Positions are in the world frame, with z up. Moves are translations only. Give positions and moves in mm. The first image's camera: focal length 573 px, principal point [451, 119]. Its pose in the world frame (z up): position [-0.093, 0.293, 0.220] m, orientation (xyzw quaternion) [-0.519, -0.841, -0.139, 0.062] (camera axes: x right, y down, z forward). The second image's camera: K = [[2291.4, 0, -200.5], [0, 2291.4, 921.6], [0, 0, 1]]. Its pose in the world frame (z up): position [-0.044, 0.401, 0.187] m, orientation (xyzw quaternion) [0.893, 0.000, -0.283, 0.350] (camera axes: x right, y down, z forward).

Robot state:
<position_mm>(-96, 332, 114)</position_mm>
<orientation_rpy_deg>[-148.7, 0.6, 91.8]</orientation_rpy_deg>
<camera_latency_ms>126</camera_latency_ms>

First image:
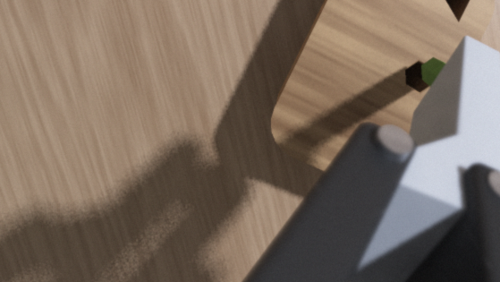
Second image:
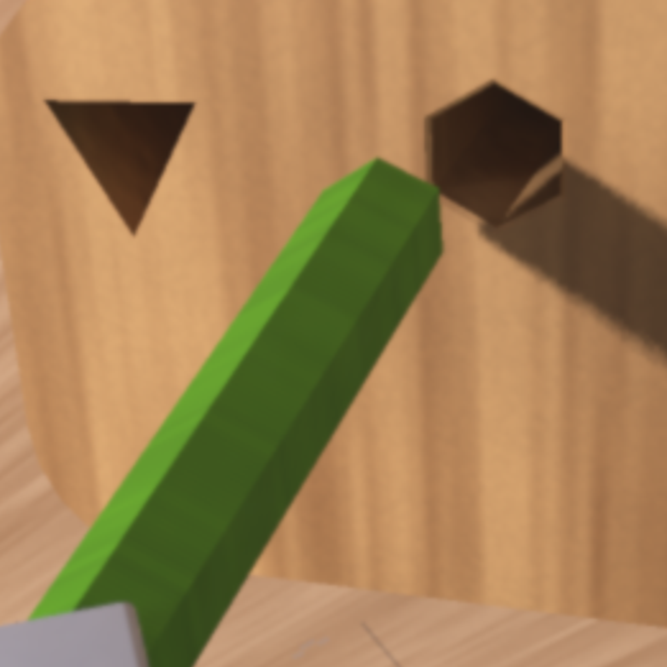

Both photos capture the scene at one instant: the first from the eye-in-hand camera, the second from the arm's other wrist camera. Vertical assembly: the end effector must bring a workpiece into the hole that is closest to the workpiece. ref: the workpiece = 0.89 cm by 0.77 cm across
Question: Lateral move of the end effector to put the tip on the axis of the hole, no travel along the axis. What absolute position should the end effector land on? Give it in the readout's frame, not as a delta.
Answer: (-92, 331, 114)
